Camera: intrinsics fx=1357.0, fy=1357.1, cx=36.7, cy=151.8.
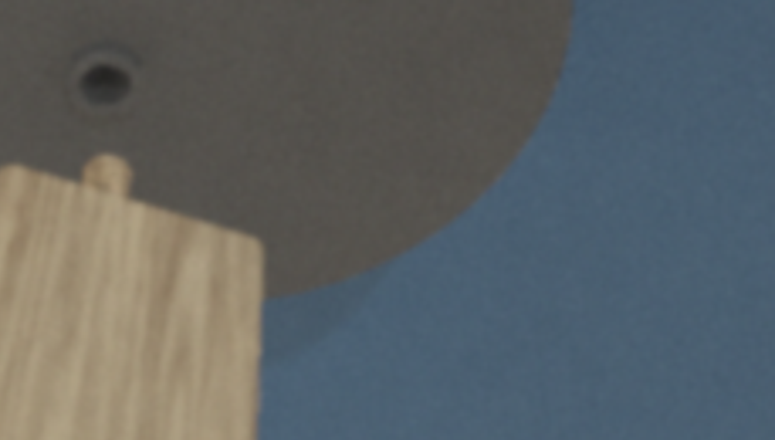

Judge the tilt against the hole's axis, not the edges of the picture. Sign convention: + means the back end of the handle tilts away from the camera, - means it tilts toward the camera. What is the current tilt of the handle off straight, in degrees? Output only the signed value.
+4
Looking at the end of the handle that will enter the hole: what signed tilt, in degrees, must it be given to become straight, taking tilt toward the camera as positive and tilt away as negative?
-4°
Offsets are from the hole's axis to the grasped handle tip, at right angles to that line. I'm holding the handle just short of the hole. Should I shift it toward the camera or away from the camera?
I should shift it toward the camera.
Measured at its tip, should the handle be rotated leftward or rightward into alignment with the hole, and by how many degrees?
Leftward, 6°
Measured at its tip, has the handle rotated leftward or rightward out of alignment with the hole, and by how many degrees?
Rightward, 6°
